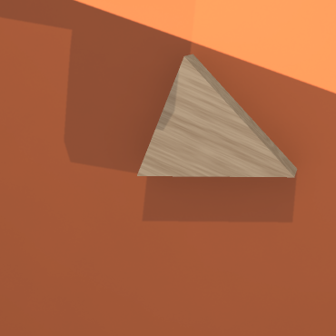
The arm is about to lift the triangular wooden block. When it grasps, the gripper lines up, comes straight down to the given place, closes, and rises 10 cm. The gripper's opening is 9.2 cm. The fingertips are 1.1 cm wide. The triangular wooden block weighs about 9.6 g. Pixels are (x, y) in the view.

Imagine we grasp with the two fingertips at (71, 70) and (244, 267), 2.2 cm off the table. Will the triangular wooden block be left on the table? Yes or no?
Yes
